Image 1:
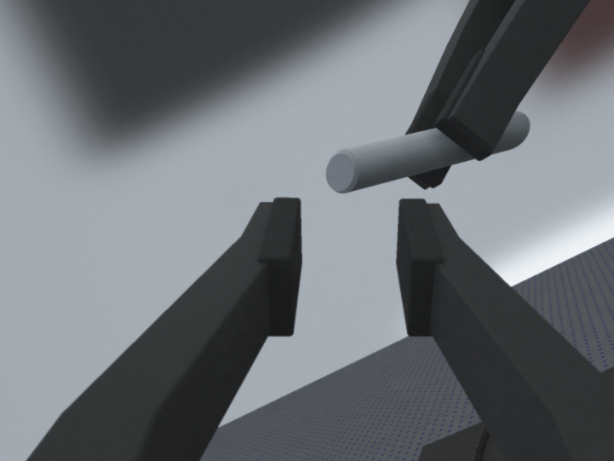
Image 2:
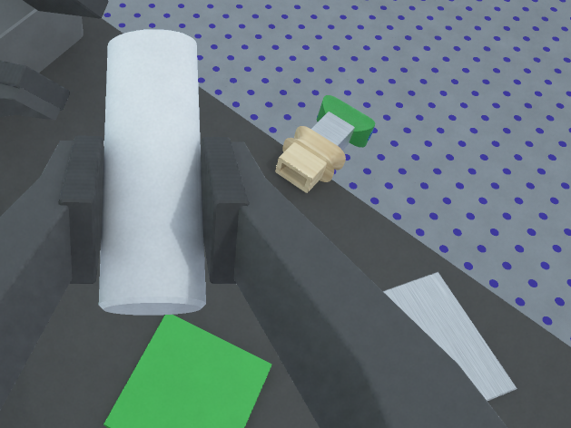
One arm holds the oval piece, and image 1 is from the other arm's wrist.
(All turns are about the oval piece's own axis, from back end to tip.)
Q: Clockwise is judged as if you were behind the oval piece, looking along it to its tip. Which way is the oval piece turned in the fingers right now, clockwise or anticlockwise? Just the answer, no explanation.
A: anticlockwise

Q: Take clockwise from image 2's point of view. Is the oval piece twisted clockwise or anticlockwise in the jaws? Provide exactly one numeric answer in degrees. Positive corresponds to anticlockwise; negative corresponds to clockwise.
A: 3

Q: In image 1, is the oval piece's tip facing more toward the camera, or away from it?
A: toward

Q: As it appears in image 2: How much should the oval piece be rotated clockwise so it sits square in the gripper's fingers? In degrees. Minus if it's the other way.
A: 3

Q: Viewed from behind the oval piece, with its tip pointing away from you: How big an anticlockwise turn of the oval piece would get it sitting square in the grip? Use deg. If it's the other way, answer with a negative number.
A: -3
